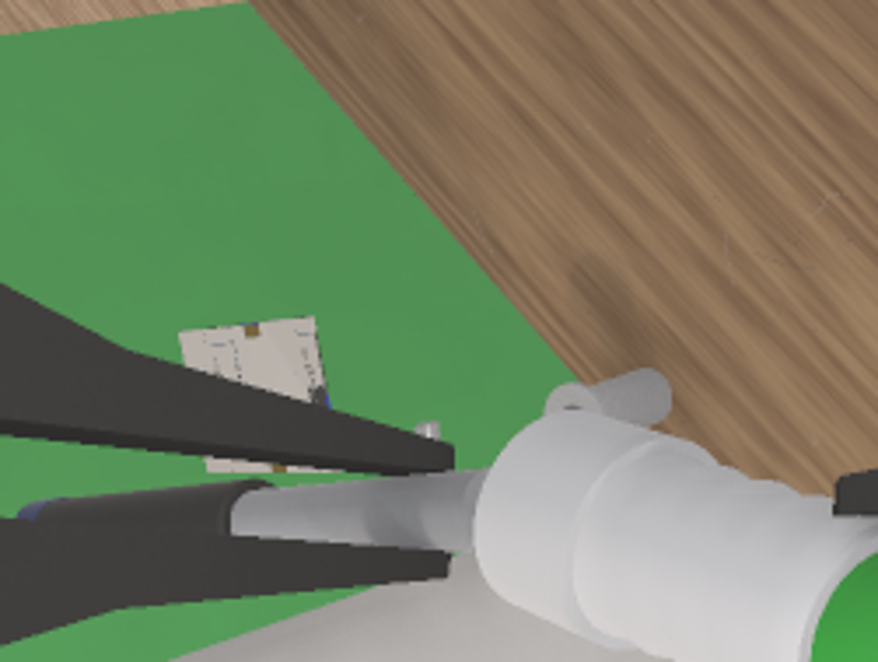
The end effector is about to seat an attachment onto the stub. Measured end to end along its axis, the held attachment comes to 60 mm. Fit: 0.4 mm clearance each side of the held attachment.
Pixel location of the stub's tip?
(494, 509)
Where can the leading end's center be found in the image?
(555, 510)
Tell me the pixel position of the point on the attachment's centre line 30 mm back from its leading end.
(770, 592)
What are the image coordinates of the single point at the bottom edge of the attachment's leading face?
(540, 607)
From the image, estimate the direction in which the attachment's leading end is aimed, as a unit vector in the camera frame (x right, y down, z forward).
[-0.46, -0.34, 0.82]
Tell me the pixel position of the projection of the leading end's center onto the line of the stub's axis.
(587, 503)
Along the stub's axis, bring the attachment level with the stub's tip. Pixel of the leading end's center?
(463, 515)
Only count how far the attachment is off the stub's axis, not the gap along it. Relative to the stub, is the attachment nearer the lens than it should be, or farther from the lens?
Nearer
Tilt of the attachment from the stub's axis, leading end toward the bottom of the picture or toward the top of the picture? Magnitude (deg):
Up, 16°
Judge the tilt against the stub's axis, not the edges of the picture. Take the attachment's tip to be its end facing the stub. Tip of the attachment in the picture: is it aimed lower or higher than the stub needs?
higher
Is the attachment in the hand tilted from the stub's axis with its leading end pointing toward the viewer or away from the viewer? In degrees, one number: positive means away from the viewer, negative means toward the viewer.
3
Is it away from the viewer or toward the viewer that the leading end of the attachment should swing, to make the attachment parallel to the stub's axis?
Toward
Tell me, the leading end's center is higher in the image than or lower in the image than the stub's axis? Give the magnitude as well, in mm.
Lower, 0.6 mm
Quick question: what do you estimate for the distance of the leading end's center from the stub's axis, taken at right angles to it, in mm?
4.5 mm
